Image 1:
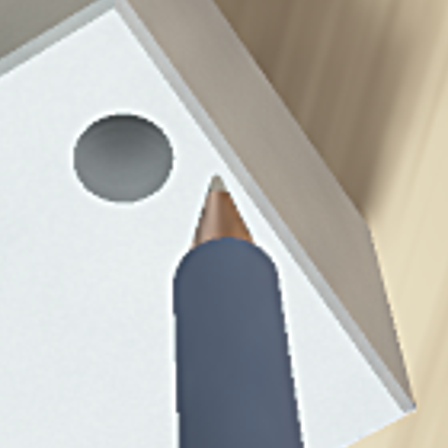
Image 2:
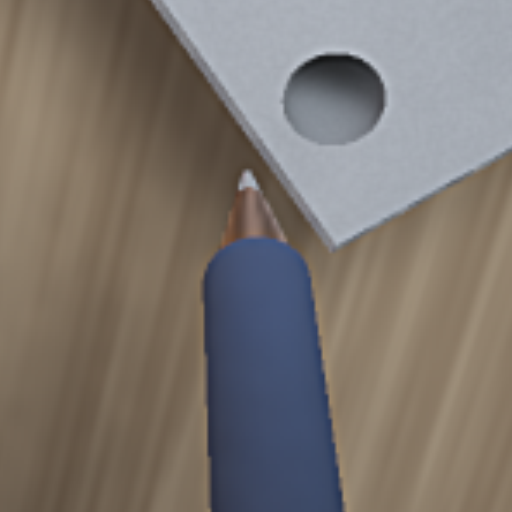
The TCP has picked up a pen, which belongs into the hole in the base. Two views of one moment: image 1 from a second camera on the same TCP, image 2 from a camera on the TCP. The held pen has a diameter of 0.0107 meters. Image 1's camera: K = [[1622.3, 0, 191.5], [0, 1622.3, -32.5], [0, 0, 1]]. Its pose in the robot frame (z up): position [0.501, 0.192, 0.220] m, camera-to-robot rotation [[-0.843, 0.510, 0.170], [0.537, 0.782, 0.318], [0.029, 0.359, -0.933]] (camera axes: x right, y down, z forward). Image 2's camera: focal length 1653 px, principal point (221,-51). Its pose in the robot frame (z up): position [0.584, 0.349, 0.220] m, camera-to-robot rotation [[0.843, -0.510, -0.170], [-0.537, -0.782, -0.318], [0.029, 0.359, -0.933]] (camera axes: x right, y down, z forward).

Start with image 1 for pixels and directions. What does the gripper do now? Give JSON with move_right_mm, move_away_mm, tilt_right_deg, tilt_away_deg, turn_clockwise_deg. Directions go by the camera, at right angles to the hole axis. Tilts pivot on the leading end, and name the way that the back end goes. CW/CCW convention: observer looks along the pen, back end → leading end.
{"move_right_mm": -10.7, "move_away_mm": 3.2, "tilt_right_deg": 0, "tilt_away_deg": 0, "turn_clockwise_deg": 0}
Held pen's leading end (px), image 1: (216,178)
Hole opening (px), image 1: (123,159)
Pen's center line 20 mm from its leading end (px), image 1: (225,273)
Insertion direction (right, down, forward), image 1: [-0.03, -0.36, 0.93]
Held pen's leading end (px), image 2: (247,175)
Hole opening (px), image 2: (334,100)
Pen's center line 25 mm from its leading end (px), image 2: (258,301)
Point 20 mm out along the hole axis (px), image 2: (351,184)
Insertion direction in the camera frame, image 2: [-0.03, -0.36, 0.93]
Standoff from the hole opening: 11.5 mm
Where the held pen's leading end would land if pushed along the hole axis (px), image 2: (242,127)
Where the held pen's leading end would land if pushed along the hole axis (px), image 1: (212,132)
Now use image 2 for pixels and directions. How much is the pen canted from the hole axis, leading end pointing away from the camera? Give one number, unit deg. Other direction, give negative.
0
